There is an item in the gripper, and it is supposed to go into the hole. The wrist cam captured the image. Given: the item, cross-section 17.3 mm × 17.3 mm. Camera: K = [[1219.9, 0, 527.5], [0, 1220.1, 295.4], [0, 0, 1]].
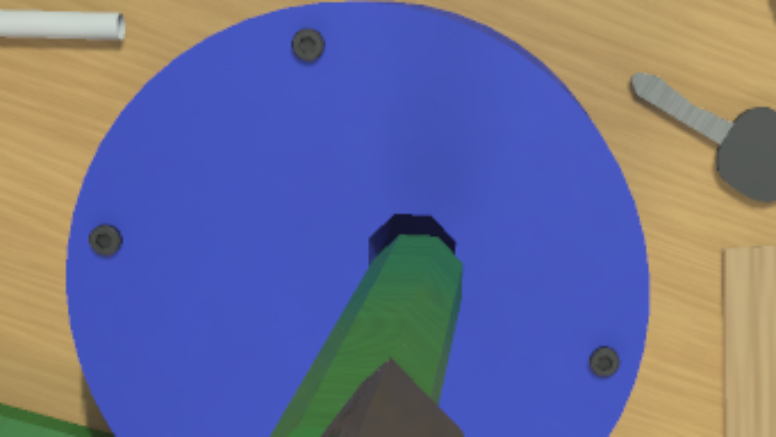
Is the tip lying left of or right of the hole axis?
right

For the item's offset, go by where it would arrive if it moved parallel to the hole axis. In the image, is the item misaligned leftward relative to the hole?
No

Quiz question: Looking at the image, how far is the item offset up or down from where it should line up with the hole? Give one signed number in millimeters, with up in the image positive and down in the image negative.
-1.7 mm

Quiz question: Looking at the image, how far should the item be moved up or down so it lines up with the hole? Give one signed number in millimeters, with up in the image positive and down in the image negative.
+1.7 mm

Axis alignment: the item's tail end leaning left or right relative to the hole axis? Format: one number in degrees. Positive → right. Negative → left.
-1
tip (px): [417, 279]
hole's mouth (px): [411, 257]
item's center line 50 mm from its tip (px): [389, 352]
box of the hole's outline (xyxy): [368, 214, 455, 299]
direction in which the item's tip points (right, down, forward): [0.00, -0.24, 0.97]
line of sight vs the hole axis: 13°
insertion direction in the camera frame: [-0.01, -0.24, 0.97]
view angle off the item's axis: 14°

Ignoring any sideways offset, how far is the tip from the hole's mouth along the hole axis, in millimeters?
Hard to tell from nearly end-on: about 4 to 30 mm. A look from the side would settle it.
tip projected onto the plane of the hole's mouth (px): [422, 265]
